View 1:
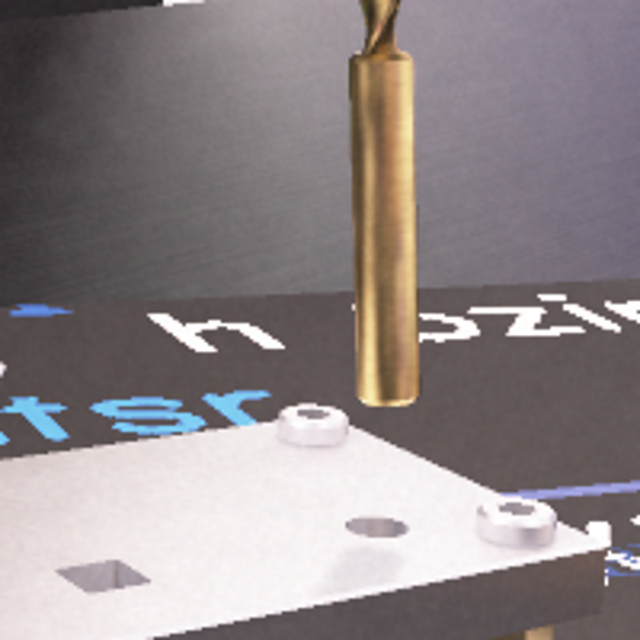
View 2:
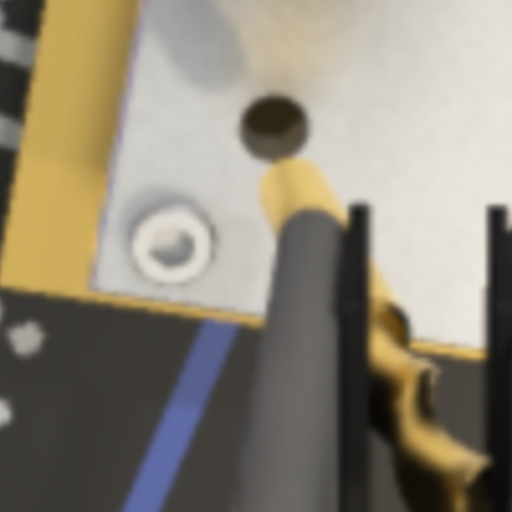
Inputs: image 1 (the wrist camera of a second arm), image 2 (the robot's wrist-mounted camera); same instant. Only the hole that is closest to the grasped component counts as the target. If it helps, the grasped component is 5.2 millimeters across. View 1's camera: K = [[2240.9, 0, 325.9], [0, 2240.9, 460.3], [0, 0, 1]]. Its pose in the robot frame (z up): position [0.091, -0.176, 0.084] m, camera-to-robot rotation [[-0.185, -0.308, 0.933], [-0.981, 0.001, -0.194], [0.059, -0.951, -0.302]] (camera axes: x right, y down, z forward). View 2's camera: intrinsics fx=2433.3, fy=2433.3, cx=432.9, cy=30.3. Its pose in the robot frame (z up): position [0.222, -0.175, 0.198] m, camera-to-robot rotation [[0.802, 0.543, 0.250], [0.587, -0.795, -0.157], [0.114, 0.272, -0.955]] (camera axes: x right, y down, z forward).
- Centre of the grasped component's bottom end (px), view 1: [388, 401]
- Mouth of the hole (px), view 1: [377, 527]
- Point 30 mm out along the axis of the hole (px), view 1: [402, 169]
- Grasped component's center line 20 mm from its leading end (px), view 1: [383, 157]
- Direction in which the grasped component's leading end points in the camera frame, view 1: [0.03, 0.97, 0.23]
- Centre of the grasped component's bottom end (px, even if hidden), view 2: [292, 190]
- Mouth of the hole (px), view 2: [274, 128]
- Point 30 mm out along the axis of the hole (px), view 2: [298, 274]
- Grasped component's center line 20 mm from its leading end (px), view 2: [346, 291]
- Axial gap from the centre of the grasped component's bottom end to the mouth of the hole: 10.5 mm
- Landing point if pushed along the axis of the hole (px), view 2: [284, 143]
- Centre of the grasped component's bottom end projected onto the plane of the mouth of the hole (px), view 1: [380, 522]

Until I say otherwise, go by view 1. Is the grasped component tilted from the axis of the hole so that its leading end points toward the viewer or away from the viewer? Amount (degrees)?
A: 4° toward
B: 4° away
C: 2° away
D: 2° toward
A

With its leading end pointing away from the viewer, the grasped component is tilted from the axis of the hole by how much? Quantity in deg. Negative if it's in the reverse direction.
-4

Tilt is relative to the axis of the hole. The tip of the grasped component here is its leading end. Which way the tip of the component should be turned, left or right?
It should be turned to the left.

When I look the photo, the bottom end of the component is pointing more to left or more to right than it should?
right

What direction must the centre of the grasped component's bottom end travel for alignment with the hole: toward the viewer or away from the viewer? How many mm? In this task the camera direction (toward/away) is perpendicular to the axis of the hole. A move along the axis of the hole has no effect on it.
1.4 mm toward

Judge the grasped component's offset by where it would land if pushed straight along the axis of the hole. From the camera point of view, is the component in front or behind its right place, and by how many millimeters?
Behind, 1.4 mm
